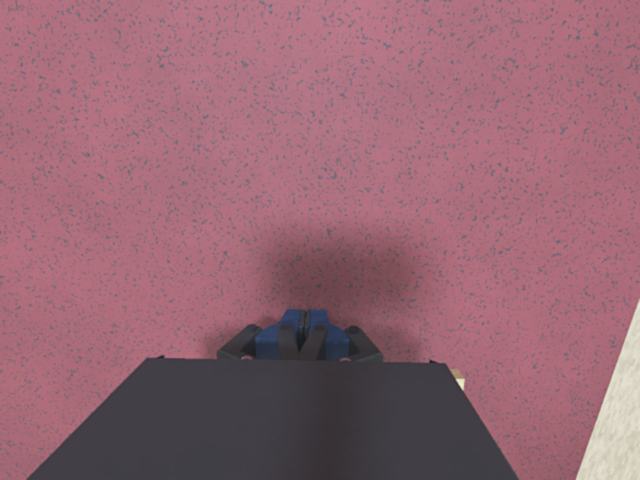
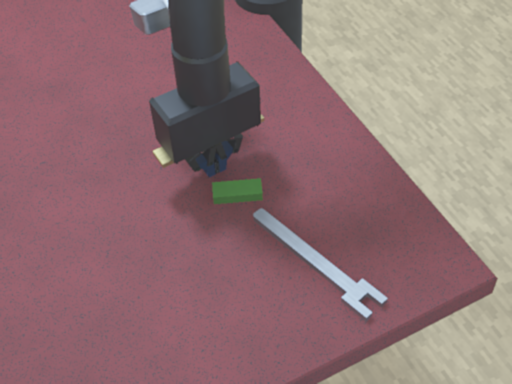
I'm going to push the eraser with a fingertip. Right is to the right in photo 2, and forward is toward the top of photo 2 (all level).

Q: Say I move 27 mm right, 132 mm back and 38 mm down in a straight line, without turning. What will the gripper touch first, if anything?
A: The eraser
